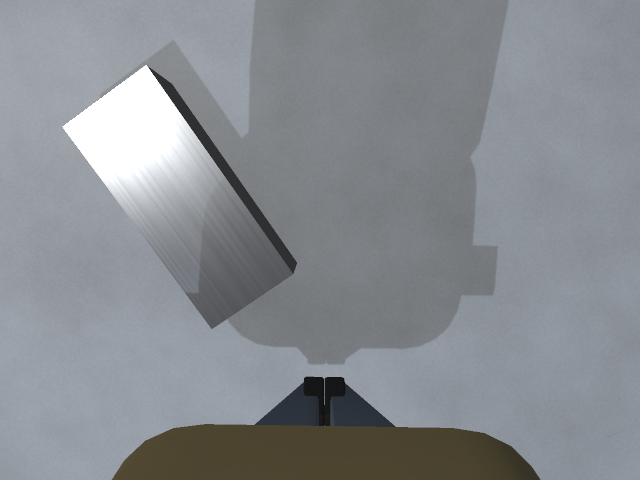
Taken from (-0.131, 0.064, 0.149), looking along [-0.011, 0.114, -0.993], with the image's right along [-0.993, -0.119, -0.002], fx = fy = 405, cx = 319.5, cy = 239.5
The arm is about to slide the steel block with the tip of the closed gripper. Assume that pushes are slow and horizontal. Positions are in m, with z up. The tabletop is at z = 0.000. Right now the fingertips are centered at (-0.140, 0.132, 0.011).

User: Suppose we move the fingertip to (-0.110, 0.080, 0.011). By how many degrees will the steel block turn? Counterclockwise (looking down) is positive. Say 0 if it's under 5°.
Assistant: 7
